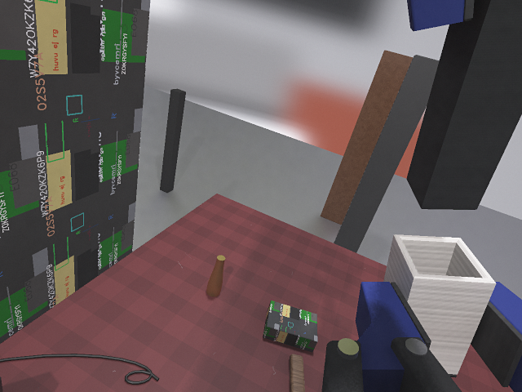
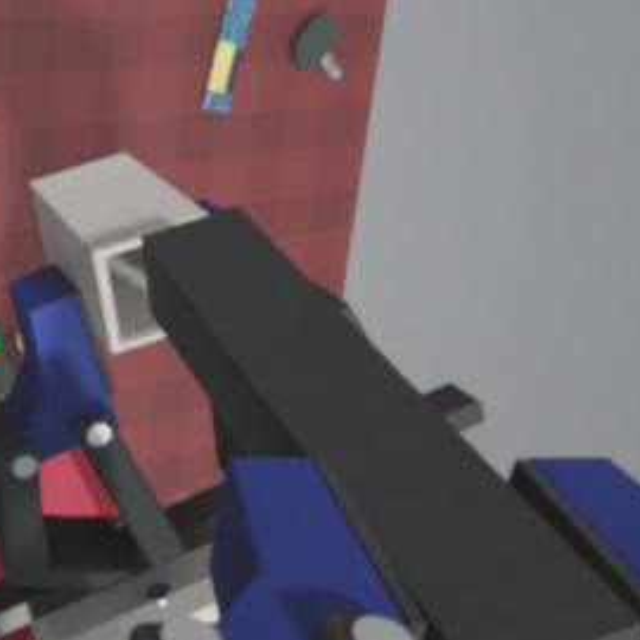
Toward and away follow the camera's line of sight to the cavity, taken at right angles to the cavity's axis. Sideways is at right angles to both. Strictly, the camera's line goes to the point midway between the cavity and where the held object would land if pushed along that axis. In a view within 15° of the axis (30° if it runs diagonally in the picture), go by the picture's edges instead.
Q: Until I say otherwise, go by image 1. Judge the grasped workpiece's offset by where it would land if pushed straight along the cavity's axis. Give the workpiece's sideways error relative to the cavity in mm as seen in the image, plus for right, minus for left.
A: -4.6 mm

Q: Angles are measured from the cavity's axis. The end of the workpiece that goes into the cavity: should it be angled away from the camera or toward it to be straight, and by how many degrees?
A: Toward the camera, 10°

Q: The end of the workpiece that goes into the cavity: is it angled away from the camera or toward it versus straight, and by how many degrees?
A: Away from the camera, 10°

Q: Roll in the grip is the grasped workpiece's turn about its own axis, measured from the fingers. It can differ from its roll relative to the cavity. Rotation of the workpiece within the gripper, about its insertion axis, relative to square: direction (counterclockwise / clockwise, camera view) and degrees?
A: counterclockwise, 13°

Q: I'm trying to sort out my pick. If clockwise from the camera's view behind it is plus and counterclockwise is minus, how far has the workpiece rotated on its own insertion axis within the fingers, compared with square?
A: -13°

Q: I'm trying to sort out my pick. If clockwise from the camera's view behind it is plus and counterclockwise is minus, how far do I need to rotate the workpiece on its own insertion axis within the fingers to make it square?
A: 13°

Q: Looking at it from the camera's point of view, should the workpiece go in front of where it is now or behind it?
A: front

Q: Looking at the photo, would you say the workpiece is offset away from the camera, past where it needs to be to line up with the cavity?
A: Yes

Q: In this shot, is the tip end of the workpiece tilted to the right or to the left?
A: It's tilted to the left.

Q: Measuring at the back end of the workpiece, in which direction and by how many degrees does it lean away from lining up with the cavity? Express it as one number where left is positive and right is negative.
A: -4°
